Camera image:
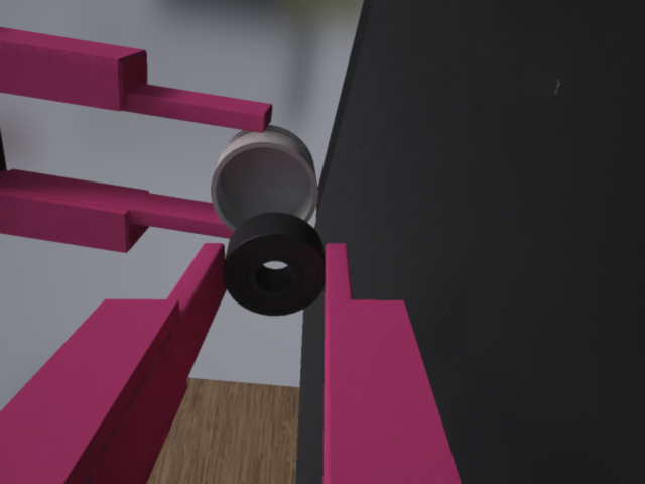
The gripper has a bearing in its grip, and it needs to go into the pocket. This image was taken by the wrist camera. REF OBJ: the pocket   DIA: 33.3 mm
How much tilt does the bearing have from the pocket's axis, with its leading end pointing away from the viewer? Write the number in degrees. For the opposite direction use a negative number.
-6
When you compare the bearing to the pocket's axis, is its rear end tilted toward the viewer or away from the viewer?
Away
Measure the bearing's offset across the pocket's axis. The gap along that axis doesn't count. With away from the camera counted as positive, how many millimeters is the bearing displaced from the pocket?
16.8 mm
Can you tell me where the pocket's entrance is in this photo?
[264, 194]
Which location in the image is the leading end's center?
[275, 254]
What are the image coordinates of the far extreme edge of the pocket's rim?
[262, 237]
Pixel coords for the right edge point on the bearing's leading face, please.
[323, 256]
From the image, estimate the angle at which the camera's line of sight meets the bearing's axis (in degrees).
34
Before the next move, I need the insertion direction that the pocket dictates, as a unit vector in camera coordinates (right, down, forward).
[-0.07, -0.46, 0.89]
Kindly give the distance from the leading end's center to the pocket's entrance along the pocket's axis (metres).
0.0117
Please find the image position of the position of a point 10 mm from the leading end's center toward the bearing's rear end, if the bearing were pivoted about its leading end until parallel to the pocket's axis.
[275, 269]
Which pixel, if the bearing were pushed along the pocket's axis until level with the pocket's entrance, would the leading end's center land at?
[276, 238]
